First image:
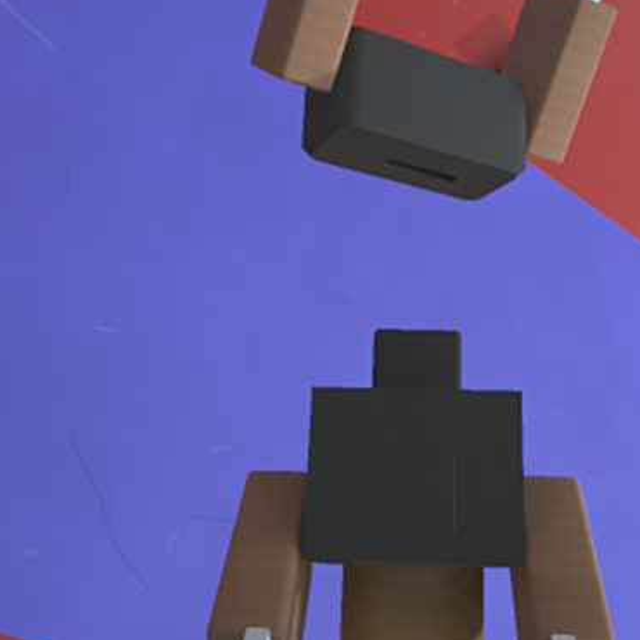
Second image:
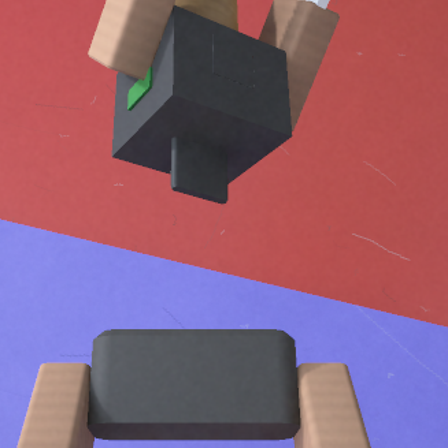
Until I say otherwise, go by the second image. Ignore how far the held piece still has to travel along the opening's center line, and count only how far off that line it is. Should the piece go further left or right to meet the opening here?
left
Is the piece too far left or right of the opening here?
right
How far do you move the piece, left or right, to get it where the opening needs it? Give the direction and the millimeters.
2.7 mm left
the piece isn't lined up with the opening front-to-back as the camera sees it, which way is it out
forward, toward the camera
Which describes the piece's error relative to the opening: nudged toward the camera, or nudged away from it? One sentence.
It's nudged toward the camera.
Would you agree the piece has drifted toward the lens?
Yes
